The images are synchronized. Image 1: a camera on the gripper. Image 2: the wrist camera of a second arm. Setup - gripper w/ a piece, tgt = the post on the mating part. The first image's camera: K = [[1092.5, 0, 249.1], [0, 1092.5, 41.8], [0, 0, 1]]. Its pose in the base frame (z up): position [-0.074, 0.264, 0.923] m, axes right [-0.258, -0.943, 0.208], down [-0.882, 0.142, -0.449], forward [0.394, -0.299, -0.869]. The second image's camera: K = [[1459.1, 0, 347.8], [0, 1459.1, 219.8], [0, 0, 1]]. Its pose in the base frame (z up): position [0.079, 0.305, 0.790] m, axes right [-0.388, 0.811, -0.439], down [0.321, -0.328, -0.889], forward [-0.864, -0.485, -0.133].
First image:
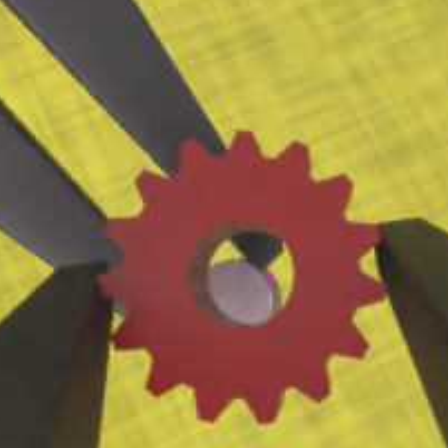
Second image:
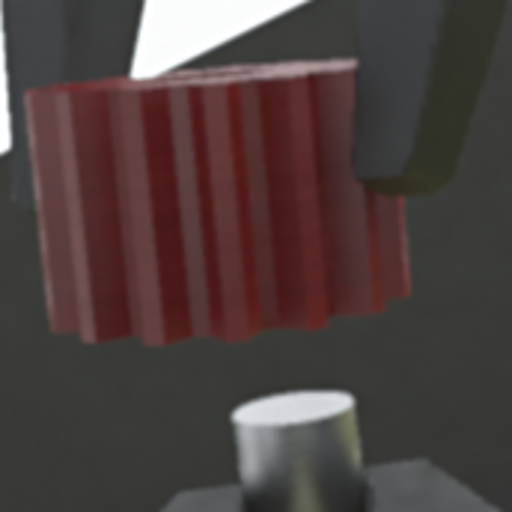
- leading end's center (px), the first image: (253, 277)
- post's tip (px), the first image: (231, 300)
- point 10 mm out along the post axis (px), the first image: (228, 300)
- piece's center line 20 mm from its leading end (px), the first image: (242, 274)
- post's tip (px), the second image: (293, 407)
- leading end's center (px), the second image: (231, 302)
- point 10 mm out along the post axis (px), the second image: (281, 312)
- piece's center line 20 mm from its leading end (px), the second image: (212, 106)
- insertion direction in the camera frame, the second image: [0.12, 0.99, 0.11]
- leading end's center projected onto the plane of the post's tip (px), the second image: (245, 413)
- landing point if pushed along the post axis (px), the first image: (254, 278)

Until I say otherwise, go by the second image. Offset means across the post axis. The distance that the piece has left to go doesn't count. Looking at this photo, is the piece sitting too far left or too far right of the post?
It's sitting too far left.

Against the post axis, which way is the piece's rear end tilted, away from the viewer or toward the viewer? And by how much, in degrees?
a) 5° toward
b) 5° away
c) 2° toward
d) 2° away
c

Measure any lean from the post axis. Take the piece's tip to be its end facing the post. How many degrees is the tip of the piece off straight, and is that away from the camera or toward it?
2°, away from the camera

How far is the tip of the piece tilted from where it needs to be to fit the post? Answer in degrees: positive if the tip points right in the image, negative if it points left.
-2°

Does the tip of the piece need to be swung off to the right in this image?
Yes.
